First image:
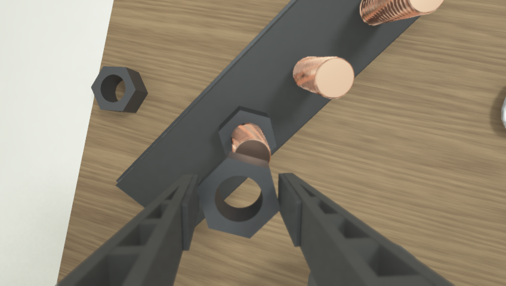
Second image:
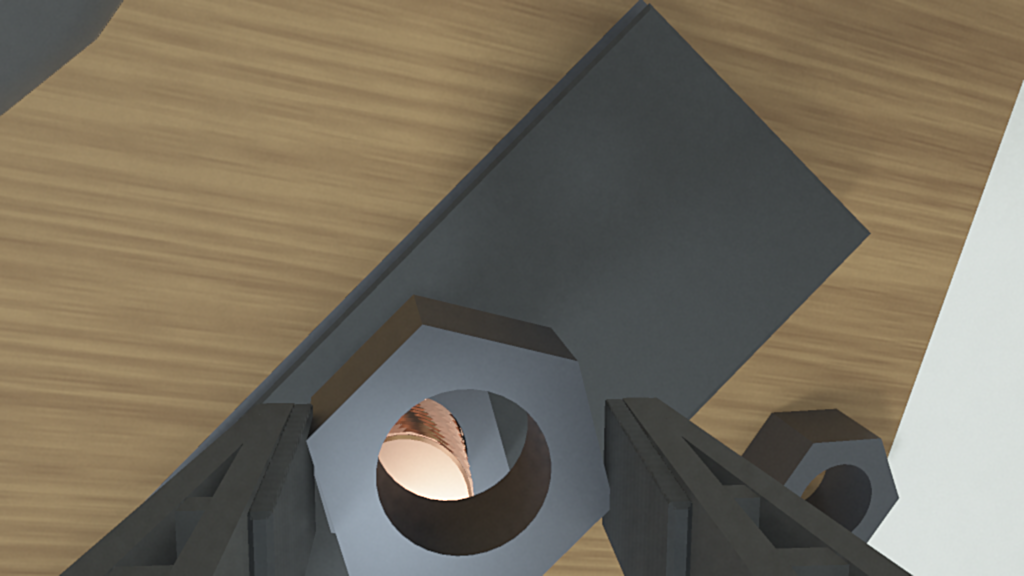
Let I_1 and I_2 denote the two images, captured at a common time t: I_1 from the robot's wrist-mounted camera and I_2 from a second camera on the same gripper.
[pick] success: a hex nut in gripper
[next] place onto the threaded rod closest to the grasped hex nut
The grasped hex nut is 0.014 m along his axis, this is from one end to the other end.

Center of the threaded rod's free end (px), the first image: x=252, y=157
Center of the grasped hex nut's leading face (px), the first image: x=240, y=187
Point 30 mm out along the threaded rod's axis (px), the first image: x=259, y=189
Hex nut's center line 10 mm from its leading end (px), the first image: x=239, y=195
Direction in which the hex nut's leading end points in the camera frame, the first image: [-0.01, -0.14, 0.99]
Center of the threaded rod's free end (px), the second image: x=403, y=503
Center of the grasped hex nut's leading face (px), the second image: x=450, y=426
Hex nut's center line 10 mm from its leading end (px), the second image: x=460, y=460
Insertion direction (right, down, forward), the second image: [-0.08, -0.05, 1.00]
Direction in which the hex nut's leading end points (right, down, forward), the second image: [-0.15, -0.20, 0.97]
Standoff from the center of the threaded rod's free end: 7.1 mm
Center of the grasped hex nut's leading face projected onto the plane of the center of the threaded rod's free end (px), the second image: x=449, y=415
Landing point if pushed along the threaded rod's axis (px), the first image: x=239, y=180
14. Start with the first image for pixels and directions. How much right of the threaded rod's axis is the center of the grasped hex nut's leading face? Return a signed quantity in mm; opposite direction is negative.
-6.5
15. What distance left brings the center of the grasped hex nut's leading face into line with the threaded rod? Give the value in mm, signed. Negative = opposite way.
-6.5
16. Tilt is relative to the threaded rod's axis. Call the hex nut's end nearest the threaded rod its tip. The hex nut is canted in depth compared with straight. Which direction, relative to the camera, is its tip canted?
Away from the camera
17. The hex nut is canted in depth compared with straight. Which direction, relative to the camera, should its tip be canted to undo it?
Toward the camera
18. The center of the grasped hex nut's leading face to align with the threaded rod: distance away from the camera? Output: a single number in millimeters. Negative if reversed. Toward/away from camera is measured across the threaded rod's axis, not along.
-9.0
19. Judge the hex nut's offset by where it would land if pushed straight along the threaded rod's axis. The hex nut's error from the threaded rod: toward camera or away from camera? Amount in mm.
Away from camera, 9.0 mm.
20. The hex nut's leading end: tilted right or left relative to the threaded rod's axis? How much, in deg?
3° right
